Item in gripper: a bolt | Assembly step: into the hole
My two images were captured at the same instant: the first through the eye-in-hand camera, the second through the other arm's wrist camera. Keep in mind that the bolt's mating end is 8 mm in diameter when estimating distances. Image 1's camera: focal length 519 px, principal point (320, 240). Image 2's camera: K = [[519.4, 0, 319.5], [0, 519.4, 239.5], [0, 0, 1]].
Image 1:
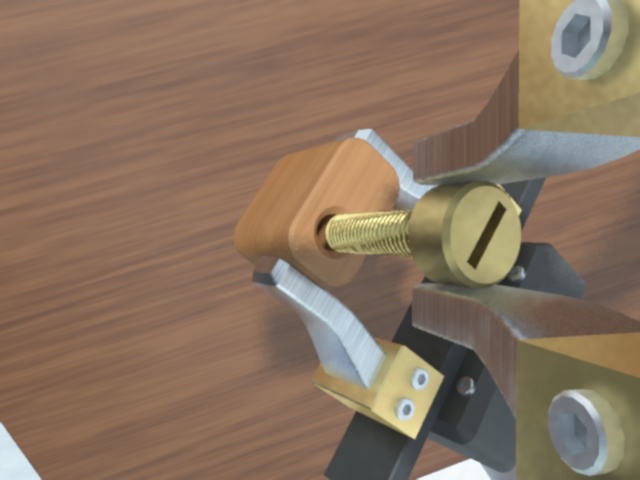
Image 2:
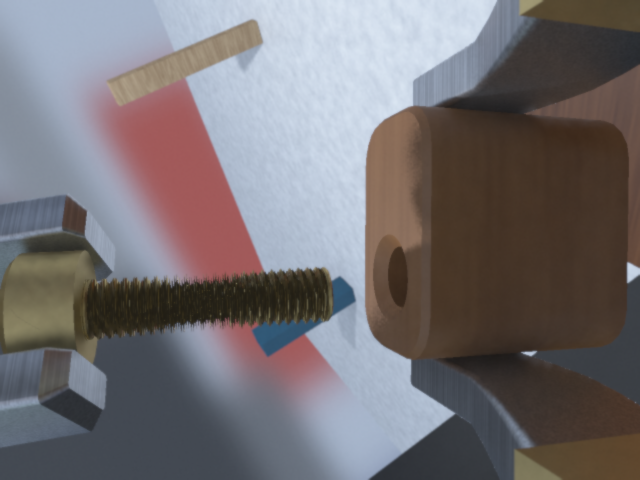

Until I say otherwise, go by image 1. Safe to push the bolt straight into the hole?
Not yet. Swing the bolt's rear end 4° to the far side, pivoting on its leading end. Shift the bolt 4.3 mm to the far side. Then push it straight in.
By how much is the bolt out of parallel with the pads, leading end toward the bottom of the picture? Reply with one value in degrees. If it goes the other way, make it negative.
0
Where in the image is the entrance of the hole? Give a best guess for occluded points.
(336, 232)
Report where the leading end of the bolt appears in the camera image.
(341, 233)
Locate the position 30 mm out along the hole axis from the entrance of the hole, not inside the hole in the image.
(432, 232)
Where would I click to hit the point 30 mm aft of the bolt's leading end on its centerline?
(440, 234)
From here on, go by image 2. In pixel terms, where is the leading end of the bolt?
(326, 293)
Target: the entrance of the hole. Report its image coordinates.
(389, 276)
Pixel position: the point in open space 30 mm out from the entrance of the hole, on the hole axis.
(164, 281)
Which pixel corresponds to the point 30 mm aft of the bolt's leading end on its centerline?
(100, 308)
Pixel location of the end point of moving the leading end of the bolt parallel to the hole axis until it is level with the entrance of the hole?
(379, 292)
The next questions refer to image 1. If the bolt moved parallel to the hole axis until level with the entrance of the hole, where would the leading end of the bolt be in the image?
(320, 233)
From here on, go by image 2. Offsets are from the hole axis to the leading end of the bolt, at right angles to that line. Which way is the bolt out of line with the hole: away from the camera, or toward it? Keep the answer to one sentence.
It is out of line away from the camera.
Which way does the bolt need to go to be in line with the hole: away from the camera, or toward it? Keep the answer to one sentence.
It needs to go toward the camera.
